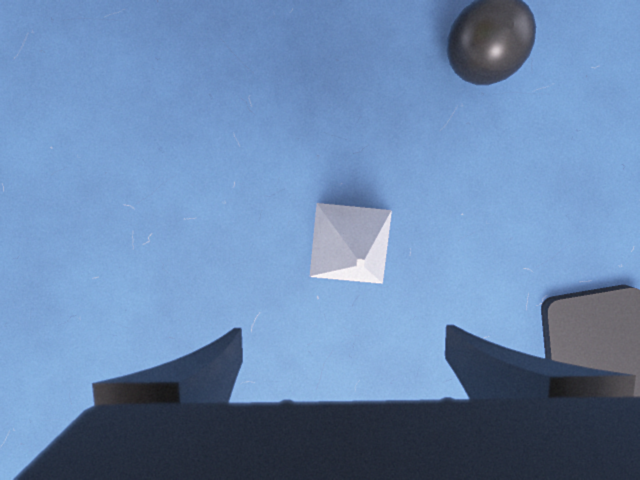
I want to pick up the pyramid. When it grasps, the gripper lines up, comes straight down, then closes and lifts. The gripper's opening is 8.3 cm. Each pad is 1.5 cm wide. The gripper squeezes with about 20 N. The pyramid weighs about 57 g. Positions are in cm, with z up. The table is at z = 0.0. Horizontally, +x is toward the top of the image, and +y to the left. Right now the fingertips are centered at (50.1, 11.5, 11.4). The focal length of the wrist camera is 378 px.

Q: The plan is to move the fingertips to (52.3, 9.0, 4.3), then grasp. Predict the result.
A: It's held firmly, and lifts cleanly.

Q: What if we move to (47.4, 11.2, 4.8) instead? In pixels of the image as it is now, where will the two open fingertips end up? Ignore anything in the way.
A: (271, 341) and (411, 339)

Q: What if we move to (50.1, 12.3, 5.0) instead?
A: (251, 297) and (395, 295)
